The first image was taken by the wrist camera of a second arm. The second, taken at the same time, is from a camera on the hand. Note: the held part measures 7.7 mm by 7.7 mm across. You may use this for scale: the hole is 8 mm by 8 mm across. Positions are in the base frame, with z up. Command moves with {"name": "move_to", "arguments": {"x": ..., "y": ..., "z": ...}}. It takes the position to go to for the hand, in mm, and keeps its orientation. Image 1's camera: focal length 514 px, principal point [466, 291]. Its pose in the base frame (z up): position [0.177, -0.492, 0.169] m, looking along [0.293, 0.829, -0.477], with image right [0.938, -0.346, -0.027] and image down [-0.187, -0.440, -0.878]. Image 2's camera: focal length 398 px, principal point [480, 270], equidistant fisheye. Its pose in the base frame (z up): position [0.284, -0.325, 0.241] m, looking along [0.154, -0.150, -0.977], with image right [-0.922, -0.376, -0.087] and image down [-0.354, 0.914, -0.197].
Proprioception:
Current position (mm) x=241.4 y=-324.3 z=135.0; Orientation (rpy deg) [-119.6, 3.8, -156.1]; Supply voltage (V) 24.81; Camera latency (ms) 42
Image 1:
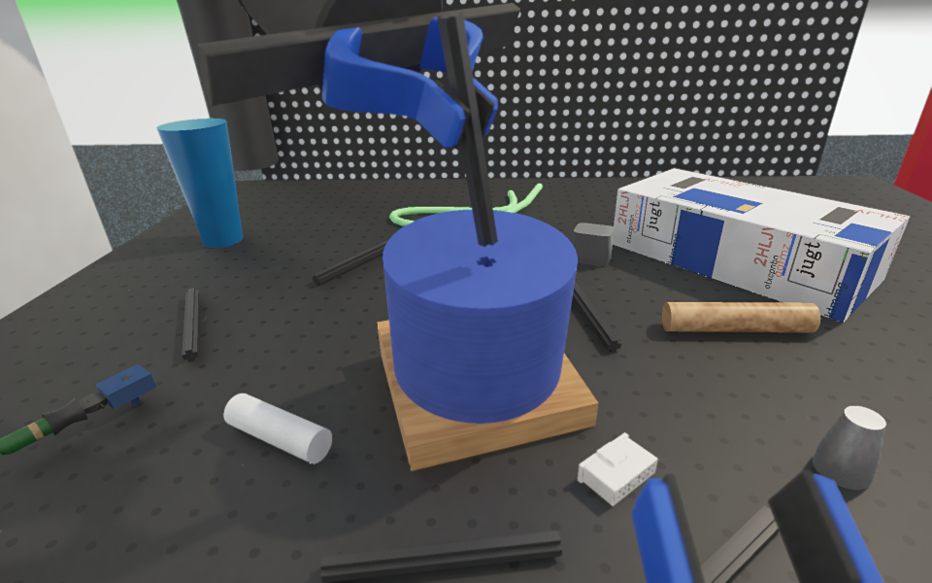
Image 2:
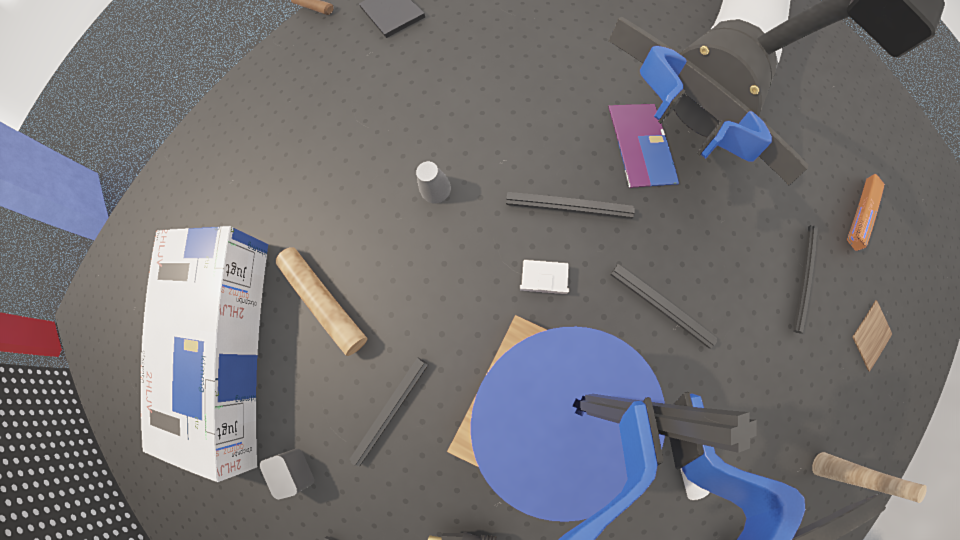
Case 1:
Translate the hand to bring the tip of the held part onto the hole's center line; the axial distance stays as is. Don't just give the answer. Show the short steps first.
Now at x=241.4 y=-324.3 z=135.0
Move by x=0.1 y=1.3 z=0.1
x: 241.4 + 0.1 = 241.5
y: -324.3 + 1.3 = -323.0
z: 135.0 + 0.1 = 135.1
=> {"name": "move_to", "arguments": {"x": 241.5, "y": -323.0, "z": 135.1}}
